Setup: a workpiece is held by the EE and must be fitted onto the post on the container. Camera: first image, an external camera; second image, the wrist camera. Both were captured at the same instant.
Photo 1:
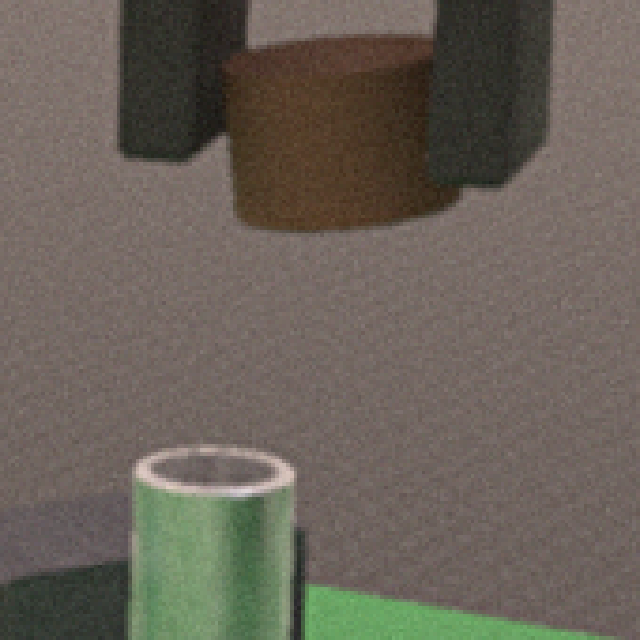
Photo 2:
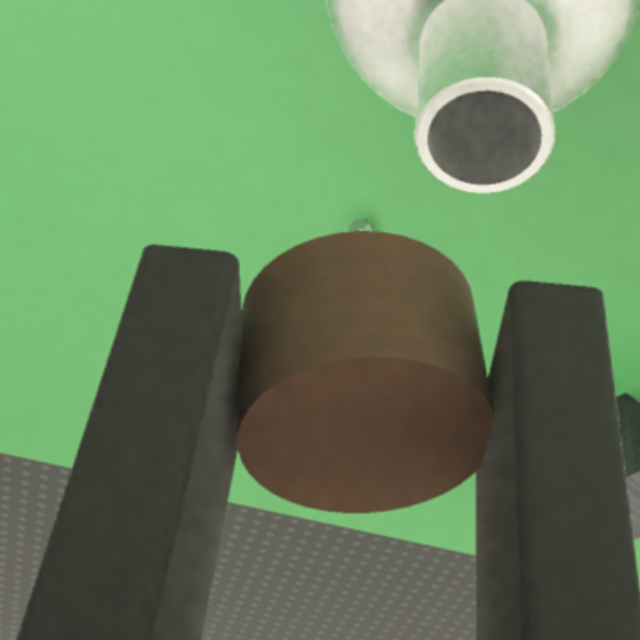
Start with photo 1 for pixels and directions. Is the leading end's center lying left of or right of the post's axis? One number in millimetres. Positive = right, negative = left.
9.9
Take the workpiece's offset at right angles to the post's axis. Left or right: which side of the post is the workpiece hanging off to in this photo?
right
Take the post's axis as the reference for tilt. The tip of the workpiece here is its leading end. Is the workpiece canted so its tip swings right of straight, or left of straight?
Right
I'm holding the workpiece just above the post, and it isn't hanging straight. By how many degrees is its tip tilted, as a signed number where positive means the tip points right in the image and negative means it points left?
7°
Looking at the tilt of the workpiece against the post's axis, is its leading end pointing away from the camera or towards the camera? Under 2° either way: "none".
none
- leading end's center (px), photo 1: (349, 208)
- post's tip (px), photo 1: (214, 469)
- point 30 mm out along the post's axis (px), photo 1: (226, 99)
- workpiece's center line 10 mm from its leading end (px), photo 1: (337, 82)
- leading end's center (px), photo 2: (358, 315)
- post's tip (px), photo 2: (484, 139)
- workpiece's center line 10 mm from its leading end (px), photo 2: (366, 417)
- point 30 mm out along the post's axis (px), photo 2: (487, 394)
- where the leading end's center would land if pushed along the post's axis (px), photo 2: (376, 145)
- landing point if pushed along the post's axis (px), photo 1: (338, 475)
